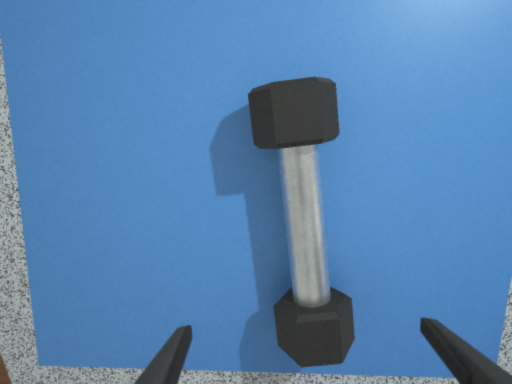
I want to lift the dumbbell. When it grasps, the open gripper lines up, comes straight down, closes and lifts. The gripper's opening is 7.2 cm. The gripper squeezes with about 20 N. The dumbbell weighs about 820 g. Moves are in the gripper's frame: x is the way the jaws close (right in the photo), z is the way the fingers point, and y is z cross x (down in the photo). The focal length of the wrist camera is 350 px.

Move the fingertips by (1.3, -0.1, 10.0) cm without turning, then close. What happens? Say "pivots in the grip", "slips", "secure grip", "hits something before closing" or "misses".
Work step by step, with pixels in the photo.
Open fingertips: (246, 231) and (367, 227)
Their height above the table: 3.2 cm
Way in: clear.
The fingers overlap it by 0.2 cm from their tips.
They meet a corner or a slope.
That's too steep for friction to hold.
Answer: slips

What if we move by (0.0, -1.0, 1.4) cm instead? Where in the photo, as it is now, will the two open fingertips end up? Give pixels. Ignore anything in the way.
(198, 282) and (402, 274)
